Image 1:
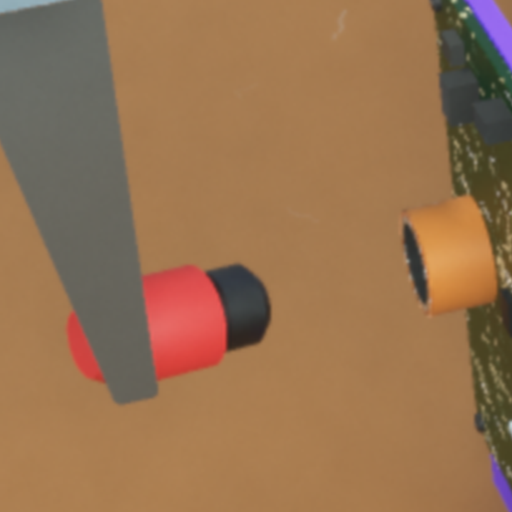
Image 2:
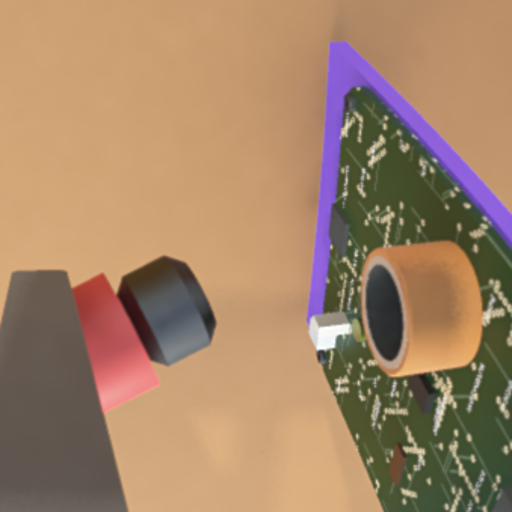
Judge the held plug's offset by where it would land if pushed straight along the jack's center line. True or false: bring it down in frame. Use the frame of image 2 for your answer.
True

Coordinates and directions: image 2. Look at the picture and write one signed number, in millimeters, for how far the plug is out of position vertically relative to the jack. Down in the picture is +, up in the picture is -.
-8 mm

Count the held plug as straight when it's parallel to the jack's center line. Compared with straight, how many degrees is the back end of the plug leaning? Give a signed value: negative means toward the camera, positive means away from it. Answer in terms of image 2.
+3°

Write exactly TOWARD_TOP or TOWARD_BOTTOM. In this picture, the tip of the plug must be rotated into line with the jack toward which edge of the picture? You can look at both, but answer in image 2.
TOWARD_BOTTOM

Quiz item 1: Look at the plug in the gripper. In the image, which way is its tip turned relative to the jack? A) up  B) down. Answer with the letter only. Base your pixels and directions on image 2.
A
